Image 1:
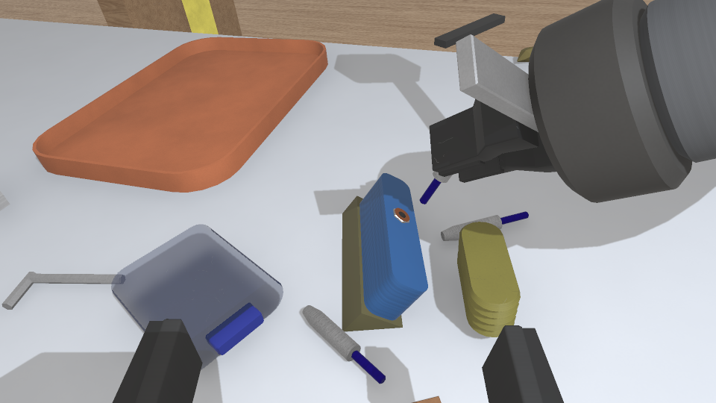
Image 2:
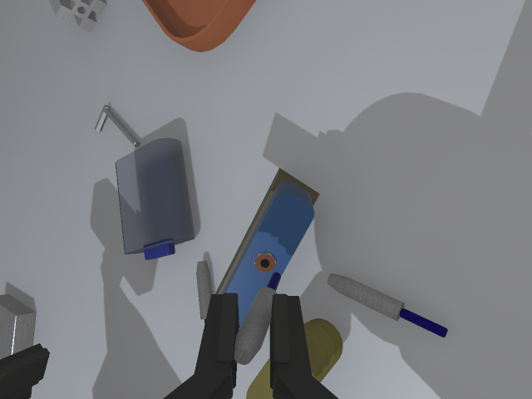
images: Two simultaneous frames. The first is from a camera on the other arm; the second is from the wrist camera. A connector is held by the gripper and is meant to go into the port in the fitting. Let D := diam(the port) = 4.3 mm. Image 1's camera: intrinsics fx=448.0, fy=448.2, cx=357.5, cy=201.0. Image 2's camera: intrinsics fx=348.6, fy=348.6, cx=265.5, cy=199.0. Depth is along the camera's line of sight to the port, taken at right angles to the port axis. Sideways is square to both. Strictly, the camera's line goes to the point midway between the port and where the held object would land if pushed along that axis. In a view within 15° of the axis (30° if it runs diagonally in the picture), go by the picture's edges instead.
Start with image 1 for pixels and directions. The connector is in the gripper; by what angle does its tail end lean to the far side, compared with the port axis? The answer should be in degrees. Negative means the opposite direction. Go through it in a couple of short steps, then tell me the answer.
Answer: If it were straight, the connector would be seen about 63° from end-on
It's seen about 55° from end-on
Its tail end leans 63 - 55 = 8° to the near side, so its tip points to the far side
Answer: -8
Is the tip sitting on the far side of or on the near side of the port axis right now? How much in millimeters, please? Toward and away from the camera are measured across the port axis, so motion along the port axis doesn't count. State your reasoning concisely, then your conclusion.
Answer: Image 1: tip at [422, 202], port at [402, 214]
Image 2: tip at [276, 275], port at [265, 263]
Let g be the gap along the axis, d the offset away from image 1's camera, and s the offset to the right in image 1
s ≈ 3.6 mm
In image 1 it looks 11.5 mm out along the axis: 0.87 g + 0.5 d = 11.5
In image 2 it looks 4.3 mm out along the axis: 0.42 g - 0.6 d + 0.68 s = 4.3
Solving: g = 10.7 mm, d = 4.4 mm
Answer: 4.4 mm to the far side
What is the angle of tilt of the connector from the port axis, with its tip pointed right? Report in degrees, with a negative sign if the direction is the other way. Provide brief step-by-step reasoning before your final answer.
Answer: Tip at [422, 202]
10 mm back along its center line: [432, 188]
If it were straight, that would be at [434, 188]
The difference has a component of 1.8 px left
At about 2.04 px/mm, that's 1.8 / 2.04 = 0.9 mm
Its tail end leans asin(0.9 / 10) = 5° that way, so its tip points right
Answer: 5
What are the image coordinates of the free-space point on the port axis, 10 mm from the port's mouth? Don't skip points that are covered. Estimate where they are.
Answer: [413, 201]
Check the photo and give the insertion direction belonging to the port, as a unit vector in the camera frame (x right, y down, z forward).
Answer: [-0.51, 0.67, 0.53]
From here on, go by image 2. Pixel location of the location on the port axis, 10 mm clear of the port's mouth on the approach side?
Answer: [263, 273]
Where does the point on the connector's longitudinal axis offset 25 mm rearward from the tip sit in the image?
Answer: [263, 307]
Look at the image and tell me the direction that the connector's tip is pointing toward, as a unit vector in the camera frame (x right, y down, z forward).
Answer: [0.22, -0.24, 0.95]
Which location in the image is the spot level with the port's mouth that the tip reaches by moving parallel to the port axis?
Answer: [277, 264]
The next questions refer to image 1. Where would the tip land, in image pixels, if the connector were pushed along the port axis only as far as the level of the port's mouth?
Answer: [410, 216]
